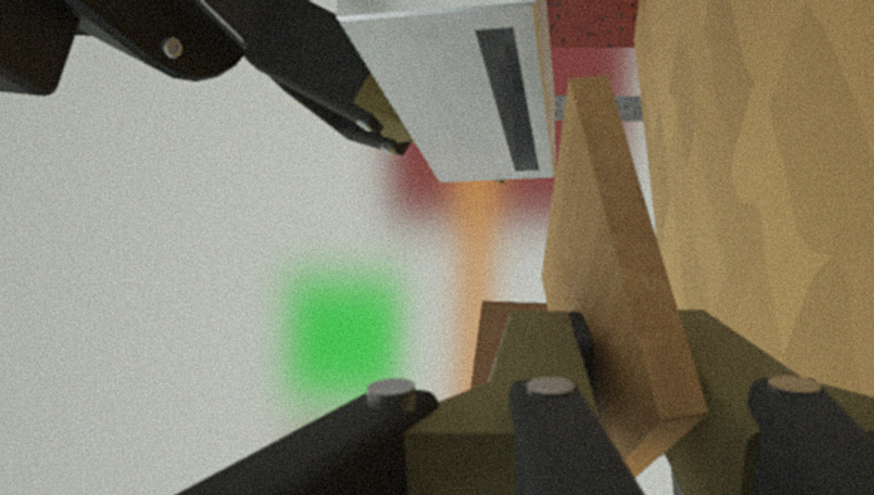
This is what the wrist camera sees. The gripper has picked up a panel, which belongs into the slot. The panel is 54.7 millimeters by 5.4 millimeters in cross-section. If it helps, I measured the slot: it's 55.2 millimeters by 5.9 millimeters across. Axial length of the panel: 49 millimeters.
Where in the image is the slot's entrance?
(514, 115)
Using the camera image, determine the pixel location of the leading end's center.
(566, 198)
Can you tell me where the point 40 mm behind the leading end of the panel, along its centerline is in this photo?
(617, 410)
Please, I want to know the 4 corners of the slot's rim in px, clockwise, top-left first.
(474, 29), (513, 26), (539, 170), (515, 171)
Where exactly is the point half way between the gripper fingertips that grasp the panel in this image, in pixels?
(606, 361)
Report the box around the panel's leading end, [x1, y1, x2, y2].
[540, 73, 607, 276]
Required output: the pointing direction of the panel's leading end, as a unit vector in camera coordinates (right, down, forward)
[-0.17, -0.92, 0.36]
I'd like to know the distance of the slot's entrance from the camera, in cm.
12.8 cm
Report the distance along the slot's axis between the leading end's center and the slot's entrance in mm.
20 mm
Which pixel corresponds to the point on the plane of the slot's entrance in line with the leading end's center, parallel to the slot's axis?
(565, 93)
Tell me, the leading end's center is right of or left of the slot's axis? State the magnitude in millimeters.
right, 10 mm
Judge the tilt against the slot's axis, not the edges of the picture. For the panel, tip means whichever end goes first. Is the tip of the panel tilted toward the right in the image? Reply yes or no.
no
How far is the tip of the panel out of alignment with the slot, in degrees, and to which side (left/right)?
10.1 degrees, left
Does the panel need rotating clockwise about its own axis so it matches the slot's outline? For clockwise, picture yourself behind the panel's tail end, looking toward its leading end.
no
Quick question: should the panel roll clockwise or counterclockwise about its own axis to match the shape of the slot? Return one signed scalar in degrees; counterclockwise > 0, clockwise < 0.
9.7
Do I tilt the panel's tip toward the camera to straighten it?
Yes.
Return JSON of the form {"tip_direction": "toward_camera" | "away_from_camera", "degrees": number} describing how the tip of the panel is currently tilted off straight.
{"tip_direction": "away_from_camera", "degrees": 16.2}
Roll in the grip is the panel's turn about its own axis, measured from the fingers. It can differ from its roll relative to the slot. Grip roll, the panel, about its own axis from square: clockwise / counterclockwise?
clockwise
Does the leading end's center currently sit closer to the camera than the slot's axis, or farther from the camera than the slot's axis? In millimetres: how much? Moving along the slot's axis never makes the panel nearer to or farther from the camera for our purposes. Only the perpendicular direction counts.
closer, 8 mm
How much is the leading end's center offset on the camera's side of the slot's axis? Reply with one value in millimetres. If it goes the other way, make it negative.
8
